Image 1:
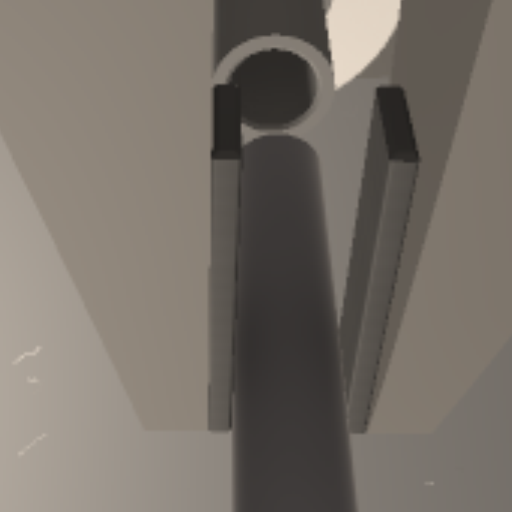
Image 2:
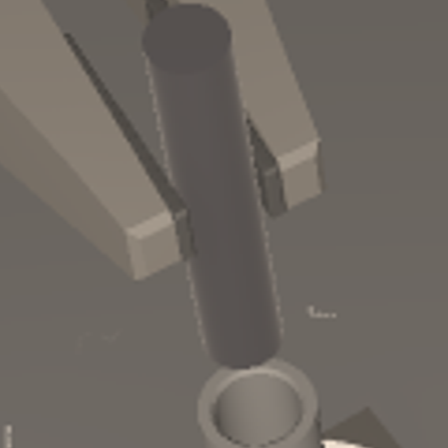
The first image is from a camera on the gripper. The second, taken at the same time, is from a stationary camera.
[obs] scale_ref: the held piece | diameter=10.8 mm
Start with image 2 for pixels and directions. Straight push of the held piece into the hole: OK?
Yes. It's lined up and straight, so guide it straight in.
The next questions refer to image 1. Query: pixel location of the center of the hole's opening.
(273, 90)
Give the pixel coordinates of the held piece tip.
(275, 171)
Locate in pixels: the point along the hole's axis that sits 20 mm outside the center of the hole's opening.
(279, 186)
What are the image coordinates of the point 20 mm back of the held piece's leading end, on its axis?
(282, 287)
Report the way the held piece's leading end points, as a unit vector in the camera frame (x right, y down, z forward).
[0.02, -0.72, 0.69]
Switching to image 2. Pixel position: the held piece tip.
(242, 335)
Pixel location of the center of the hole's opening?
(257, 406)
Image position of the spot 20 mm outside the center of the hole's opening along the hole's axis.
(241, 321)
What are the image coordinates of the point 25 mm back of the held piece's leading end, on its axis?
(221, 223)
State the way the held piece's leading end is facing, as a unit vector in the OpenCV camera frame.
[0.01, 0.47, 0.88]
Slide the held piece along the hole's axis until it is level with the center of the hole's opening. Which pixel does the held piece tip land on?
(255, 408)
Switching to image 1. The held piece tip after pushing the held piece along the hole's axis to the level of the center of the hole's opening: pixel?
(270, 91)
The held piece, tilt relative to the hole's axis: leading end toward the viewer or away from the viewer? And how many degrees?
0 degrees
